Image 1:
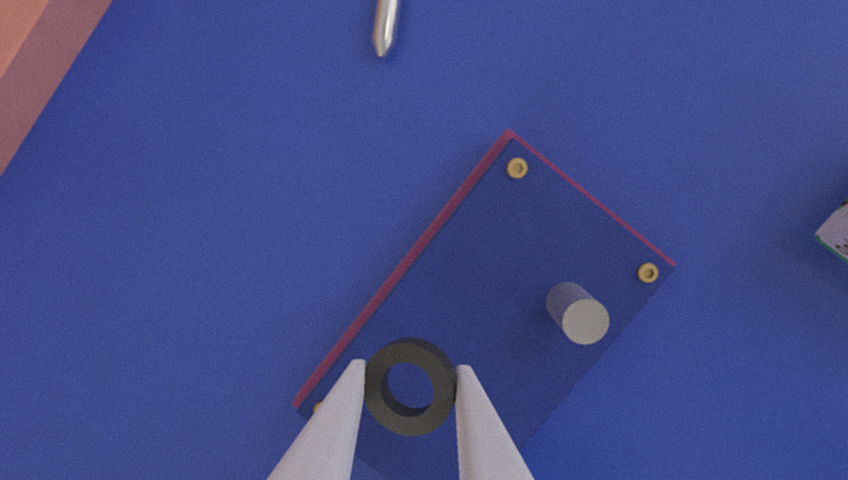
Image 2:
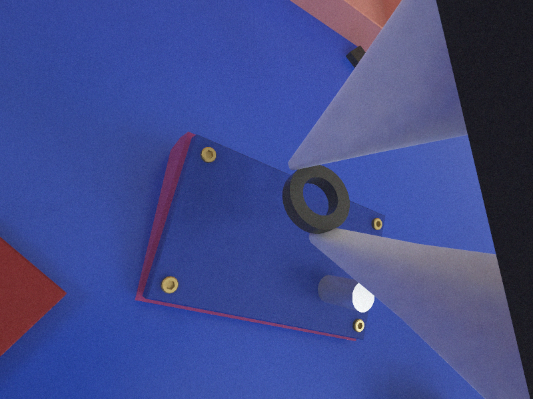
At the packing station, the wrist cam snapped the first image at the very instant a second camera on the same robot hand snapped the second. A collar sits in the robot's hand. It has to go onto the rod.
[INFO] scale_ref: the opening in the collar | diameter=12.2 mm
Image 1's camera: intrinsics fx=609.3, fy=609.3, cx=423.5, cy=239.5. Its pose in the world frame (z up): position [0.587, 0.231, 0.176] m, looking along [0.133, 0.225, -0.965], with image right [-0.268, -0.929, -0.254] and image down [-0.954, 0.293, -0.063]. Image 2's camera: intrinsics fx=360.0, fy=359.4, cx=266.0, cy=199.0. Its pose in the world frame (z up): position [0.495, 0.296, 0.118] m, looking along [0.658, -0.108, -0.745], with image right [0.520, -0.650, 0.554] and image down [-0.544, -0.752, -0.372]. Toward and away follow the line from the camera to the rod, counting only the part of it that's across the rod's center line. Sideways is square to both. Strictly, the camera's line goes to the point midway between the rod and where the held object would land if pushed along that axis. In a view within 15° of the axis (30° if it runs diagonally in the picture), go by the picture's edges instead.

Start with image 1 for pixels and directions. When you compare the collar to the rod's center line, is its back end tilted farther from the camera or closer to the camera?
Closer

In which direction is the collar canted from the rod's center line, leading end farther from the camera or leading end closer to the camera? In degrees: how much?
7.2° farther

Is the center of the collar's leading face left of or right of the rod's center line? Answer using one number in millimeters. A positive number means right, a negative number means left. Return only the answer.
-41.6

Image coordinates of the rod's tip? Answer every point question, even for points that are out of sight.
(585, 321)

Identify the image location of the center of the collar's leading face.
(413, 382)

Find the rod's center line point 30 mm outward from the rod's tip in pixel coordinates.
(629, 367)

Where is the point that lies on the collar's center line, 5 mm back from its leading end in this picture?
(406, 389)

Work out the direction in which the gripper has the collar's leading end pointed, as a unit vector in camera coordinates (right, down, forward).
[0.27, -0.12, 0.95]

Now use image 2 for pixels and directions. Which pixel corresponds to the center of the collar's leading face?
(311, 201)

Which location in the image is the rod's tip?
(363, 296)

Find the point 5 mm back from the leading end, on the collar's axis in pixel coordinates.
(320, 196)

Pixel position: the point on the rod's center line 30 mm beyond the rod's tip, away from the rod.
(442, 314)

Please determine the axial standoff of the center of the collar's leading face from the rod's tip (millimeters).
5.3

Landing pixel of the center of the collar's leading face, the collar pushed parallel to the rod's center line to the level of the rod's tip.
(301, 202)

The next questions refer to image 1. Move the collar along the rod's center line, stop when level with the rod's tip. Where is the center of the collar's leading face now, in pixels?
(413, 373)

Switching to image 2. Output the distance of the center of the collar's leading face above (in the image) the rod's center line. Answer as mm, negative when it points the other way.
+29.5

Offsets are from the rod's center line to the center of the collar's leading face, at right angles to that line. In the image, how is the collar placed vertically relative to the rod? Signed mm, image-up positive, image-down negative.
+29.5 mm

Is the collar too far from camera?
No
